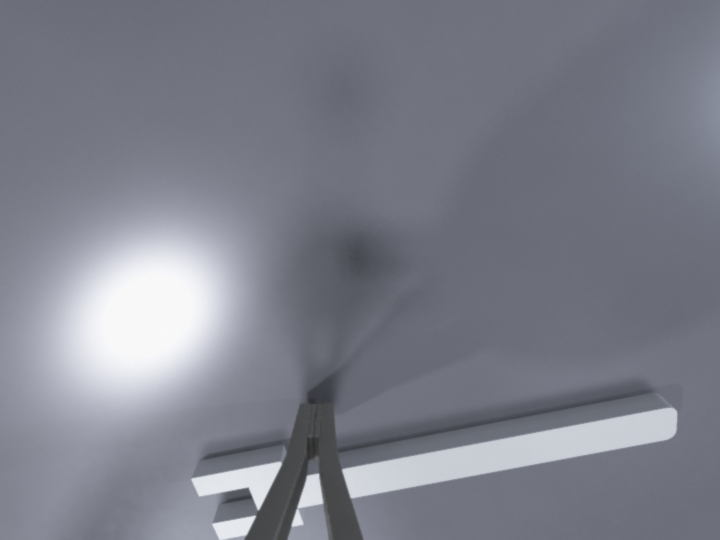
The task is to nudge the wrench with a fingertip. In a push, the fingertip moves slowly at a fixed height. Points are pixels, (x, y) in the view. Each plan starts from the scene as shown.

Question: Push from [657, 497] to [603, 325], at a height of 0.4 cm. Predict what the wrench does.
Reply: It slides, and turns counterclockwise by about 25° (seen from above).

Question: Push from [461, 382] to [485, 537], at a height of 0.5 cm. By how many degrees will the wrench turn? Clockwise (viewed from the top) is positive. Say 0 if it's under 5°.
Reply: 38

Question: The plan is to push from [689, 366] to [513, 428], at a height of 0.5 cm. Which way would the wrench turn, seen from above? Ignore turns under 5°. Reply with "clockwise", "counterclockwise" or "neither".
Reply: neither

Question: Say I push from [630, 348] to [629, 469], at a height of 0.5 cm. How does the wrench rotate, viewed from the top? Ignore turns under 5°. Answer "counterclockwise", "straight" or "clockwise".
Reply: clockwise
